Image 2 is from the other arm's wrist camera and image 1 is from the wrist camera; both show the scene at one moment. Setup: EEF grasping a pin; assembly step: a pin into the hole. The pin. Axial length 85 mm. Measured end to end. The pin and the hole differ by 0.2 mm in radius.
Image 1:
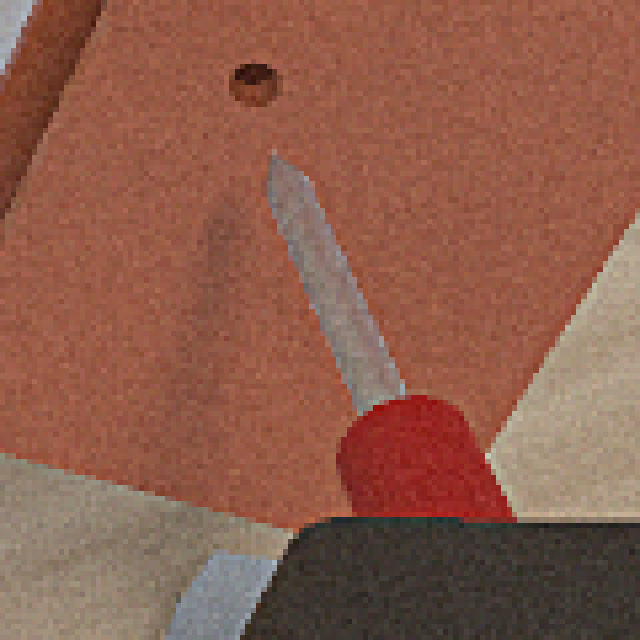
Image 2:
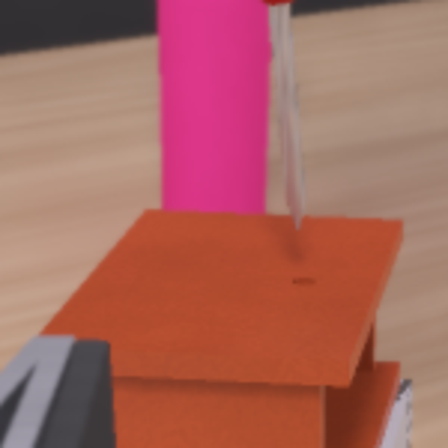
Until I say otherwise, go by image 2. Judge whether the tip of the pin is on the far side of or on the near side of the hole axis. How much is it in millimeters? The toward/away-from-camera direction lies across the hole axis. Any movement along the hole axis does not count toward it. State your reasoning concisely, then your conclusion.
Image 2: tip at (298, 229), hole at (304, 281)
Image 1: tip at (272, 156), hole at (255, 85)
Let g be the gap along the axis, d the offset away from image 2's camera, and s the offset to the right in image 2
s ≈ -0.8 mm
In image 2 it looks 6.6 mm out along the axis: 0.96 g + 0.28 d = 6.6
In image 1 it looks 4.4 mm out along the axis: 0.48 g + 0.8 d - 0.37 s = 4.4
Solving: g = 6.5 mm, d = 1.2 mm
Final answer: 1.2 mm to the far side

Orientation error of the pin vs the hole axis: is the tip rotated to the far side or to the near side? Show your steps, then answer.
If it were straight, the pin would be seen about 75° from end-on
It's seen about 71° from end-on
Its tail end leans 75 - 71 = 4° to the near side, so its tip points to the far side
Final answer: far side

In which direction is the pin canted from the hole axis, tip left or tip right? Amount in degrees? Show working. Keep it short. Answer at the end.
Tip at (298, 229)
20 mm back along its center line: (285, 79)
If it were straight, that would be at (300, 76)
The difference has a component of 15.1 px left
At about 7.89 px/mm, that's 15.1 / 7.89 = 1.9 mm
Its tail end leans asin(1.9 / 20) = 5° that way, so its tip points right
Final answer: 5 deg right

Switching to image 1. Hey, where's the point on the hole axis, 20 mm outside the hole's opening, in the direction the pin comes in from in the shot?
(286, 256)

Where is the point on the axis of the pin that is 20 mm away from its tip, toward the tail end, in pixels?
(349, 328)

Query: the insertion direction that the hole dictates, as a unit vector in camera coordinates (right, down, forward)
[-0.29, -0.60, 0.74]

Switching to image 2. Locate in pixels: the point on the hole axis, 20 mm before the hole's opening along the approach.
(306, 129)

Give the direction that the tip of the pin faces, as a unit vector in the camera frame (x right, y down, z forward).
[0.07, 0.98, 0.21]

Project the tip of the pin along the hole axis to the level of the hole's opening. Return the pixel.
(298, 278)

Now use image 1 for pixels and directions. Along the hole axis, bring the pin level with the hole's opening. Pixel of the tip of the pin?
(263, 104)

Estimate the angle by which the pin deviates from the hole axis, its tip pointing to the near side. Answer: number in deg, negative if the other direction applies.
-1
